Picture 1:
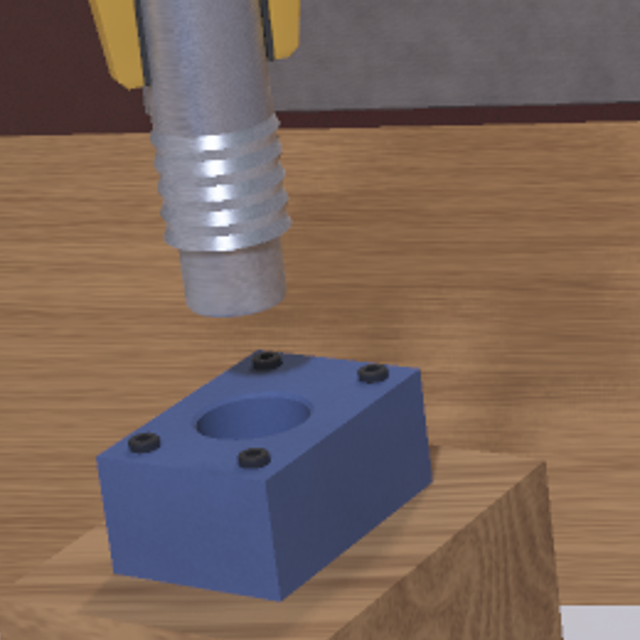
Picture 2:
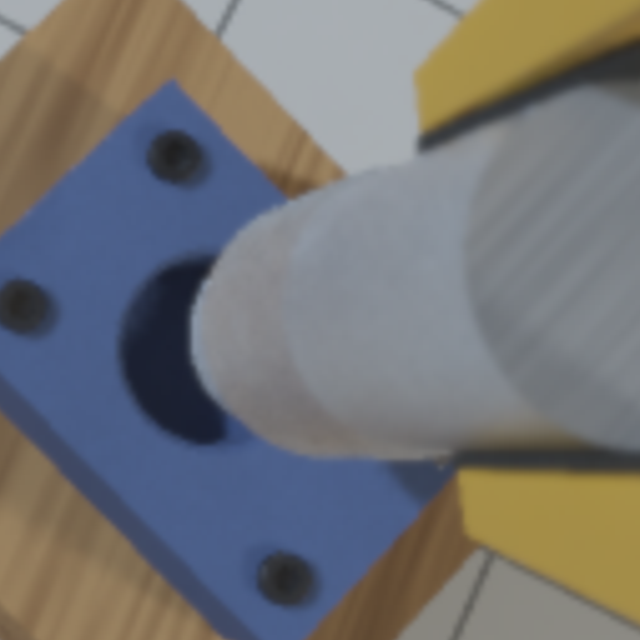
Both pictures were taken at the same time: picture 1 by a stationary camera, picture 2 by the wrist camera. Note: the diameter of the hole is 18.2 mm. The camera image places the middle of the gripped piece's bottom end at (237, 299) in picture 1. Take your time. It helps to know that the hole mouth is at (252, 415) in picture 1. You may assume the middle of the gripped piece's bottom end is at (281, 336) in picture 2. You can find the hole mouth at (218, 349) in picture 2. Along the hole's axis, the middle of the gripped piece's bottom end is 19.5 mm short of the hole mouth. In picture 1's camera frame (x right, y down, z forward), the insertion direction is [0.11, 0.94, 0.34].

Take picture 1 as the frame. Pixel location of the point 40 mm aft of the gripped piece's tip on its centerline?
(204, 52)
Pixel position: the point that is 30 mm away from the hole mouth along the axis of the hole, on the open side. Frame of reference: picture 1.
(228, 236)
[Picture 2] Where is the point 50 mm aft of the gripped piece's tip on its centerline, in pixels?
(559, 279)
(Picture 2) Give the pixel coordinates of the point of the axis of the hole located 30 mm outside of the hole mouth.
(322, 328)
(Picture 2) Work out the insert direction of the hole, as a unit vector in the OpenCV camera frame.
[-0.21, 0.11, 0.97]
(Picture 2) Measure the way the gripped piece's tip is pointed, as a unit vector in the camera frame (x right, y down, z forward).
[-0.21, 0.11, 0.97]
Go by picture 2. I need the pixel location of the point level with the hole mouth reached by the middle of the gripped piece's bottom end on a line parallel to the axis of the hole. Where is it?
(218, 349)
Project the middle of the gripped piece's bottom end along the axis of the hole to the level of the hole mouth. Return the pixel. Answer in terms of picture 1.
(252, 415)
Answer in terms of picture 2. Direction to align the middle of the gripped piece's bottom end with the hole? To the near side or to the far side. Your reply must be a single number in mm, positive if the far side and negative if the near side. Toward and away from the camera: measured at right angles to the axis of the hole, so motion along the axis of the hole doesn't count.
0.0
